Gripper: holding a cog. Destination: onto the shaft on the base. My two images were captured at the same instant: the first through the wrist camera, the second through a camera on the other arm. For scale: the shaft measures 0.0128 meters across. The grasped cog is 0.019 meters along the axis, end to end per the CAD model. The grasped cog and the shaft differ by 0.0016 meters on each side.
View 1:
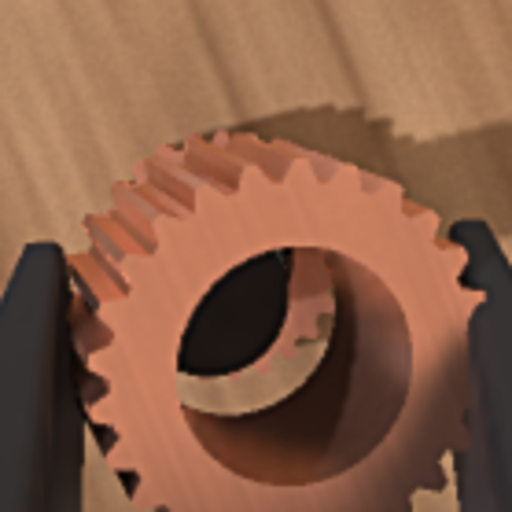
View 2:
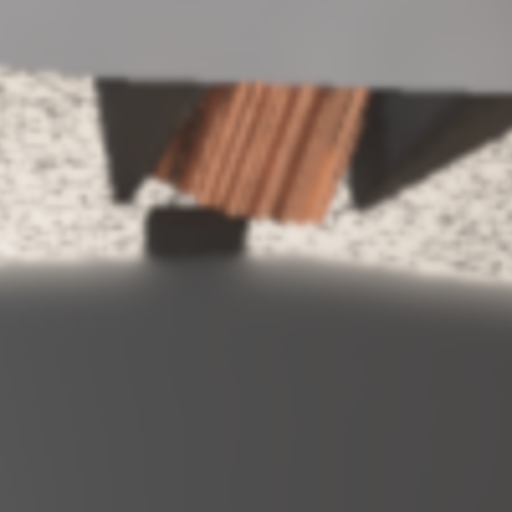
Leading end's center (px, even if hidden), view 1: (234, 311)
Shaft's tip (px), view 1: (209, 296)
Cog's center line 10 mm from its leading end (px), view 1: (264, 337)
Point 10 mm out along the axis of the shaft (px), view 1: (205, 309)
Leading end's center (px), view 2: (219, 178)
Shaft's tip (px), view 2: (197, 214)
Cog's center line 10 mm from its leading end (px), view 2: (246, 102)
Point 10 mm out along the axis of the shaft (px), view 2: (205, 134)
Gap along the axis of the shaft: 4.8 mm
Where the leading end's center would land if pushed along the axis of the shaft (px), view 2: (215, 216)
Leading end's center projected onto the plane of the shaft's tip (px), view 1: (234, 305)

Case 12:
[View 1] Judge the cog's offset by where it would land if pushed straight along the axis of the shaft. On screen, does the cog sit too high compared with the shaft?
No

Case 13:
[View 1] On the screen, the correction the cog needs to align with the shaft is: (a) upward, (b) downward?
(a) upward

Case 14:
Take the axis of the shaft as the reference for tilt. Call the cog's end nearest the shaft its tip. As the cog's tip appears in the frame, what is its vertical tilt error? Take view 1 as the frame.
Tip tilted up

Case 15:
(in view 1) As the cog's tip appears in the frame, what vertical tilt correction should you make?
Tip tilted down

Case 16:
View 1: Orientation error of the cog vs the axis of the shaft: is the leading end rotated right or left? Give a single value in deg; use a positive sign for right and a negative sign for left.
-13

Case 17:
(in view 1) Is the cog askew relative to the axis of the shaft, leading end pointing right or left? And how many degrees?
13 deg left
